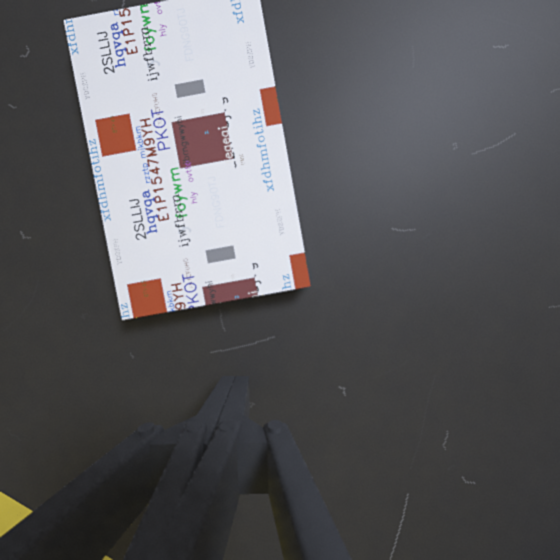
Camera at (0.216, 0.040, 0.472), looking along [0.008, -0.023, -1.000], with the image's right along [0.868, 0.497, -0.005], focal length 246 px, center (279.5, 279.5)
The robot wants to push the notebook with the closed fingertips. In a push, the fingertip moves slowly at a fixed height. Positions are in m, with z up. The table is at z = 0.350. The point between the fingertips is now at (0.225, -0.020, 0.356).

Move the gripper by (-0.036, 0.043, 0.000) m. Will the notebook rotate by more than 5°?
No
